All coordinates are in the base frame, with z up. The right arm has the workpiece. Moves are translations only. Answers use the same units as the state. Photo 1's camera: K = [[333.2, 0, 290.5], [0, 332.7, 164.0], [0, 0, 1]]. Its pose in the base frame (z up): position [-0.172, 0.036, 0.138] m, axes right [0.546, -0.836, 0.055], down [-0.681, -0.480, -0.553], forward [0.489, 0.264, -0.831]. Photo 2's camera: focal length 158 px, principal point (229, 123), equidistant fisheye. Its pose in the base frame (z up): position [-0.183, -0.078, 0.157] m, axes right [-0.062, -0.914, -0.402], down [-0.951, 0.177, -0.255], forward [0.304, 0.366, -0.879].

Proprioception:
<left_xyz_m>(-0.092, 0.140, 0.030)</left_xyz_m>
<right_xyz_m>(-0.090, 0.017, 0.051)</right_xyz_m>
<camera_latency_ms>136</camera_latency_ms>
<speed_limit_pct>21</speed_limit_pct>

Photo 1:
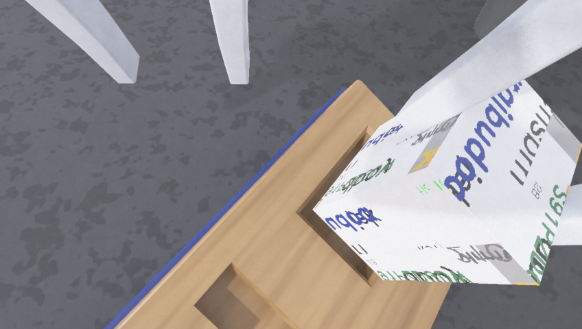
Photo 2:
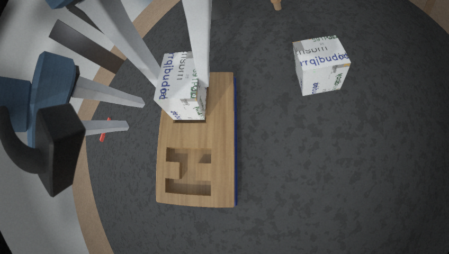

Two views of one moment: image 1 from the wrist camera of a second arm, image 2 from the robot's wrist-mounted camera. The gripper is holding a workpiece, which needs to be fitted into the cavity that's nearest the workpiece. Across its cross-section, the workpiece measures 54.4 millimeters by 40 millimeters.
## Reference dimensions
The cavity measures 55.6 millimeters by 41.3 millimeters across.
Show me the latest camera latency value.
136 ms
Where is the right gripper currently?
(-0.090, 0.017, 0.051)
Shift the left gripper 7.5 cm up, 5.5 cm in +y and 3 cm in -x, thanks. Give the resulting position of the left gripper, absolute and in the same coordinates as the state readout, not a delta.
(-0.122, 0.195, 0.105)
